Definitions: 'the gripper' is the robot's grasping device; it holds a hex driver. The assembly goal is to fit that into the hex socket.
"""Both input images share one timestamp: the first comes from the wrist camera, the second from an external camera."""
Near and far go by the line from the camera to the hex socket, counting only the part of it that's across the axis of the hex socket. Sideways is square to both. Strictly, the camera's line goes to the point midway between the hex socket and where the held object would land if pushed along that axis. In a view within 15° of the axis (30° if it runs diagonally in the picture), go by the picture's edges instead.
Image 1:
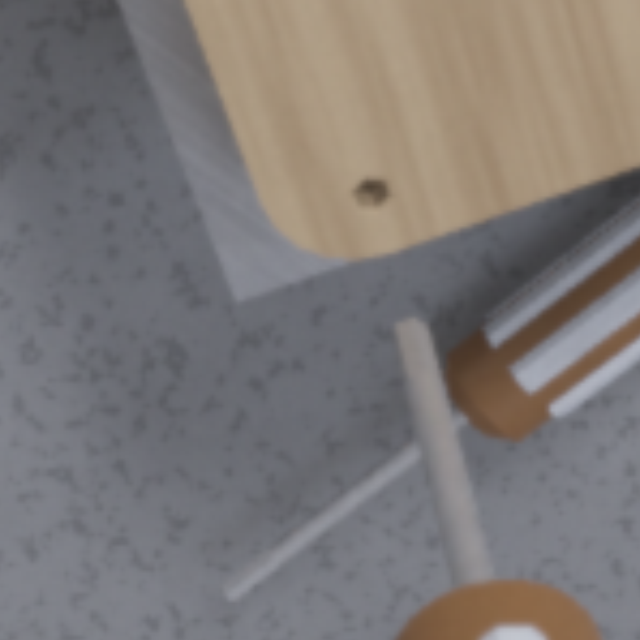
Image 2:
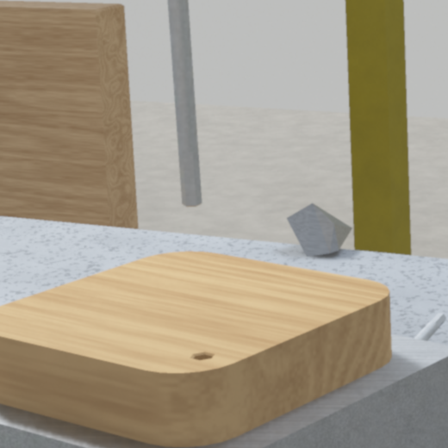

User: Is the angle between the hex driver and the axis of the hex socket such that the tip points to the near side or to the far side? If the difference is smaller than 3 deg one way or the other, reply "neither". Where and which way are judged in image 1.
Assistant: neither
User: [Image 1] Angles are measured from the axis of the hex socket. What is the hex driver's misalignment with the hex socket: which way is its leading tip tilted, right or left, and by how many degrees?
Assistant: Right, 2 degrees
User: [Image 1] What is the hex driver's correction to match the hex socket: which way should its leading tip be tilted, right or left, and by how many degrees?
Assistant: Left, 2 degrees
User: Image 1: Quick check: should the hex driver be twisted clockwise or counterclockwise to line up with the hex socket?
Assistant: counterclockwise
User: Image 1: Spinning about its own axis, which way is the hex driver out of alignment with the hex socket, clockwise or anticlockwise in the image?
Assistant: It's out clockwise.
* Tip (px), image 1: (409, 331)
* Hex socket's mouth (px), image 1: (371, 195)
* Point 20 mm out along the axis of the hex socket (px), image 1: (401, 286)
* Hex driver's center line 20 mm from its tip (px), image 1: (439, 447)
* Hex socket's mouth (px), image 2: (202, 356)
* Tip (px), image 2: (192, 204)
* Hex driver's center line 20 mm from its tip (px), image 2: (184, 94)
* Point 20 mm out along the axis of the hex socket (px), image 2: (196, 249)
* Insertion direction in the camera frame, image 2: [0.04, 0.98, 0.21]
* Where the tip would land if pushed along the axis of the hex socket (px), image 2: (200, 357)
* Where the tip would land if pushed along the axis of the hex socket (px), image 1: (366, 198)
